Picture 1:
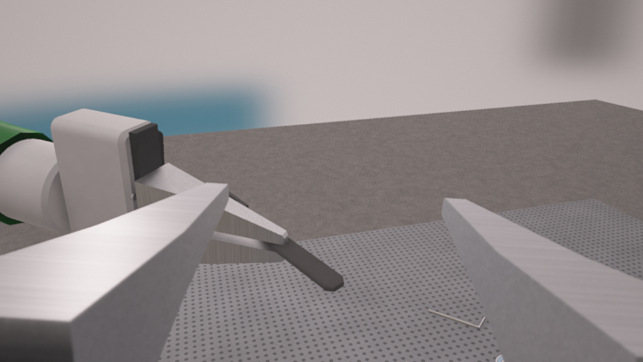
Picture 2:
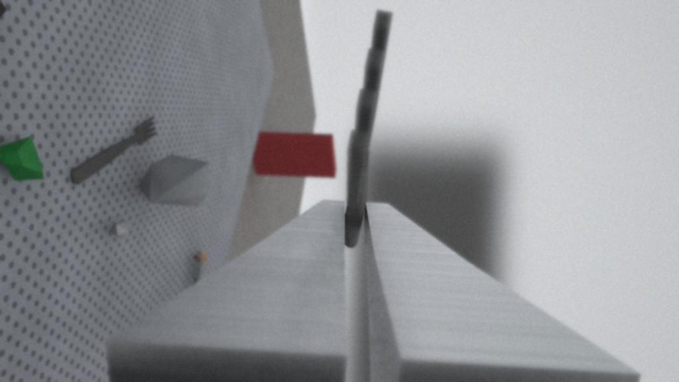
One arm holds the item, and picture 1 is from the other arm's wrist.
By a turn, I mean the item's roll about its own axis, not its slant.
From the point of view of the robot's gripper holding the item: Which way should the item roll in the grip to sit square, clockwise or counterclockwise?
counterclockwise

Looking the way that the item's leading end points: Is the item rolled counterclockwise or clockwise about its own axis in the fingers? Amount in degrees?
8 degrees clockwise

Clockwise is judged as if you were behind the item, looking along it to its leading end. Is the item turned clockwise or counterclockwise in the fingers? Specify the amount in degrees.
8 degrees clockwise
